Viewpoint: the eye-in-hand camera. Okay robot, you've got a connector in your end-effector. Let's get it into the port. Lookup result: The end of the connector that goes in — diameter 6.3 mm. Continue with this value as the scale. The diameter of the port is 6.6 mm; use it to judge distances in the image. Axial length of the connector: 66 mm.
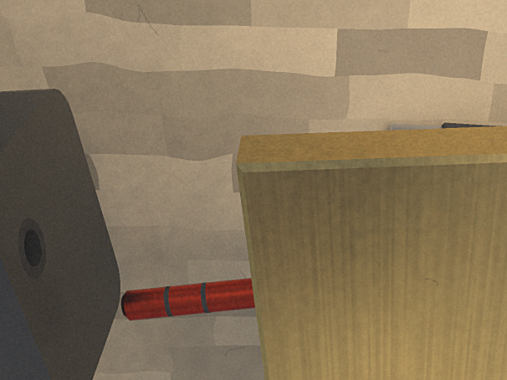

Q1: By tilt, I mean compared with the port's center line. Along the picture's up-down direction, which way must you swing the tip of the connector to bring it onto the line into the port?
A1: Upward
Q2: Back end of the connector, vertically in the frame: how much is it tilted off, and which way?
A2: 2.1°, up
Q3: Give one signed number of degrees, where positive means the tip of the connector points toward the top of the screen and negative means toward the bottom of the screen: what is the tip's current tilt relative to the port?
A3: -2.1
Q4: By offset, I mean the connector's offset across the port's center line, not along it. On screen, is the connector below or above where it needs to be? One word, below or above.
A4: below
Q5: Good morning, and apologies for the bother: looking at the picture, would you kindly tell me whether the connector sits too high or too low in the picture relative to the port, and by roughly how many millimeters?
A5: Too low, by 12.0 mm
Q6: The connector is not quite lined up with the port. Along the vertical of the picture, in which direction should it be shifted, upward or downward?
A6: Upward
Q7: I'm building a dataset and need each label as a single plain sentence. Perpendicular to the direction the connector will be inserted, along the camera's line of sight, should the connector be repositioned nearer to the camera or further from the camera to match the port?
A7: It should be repositioned nearer to the camera.
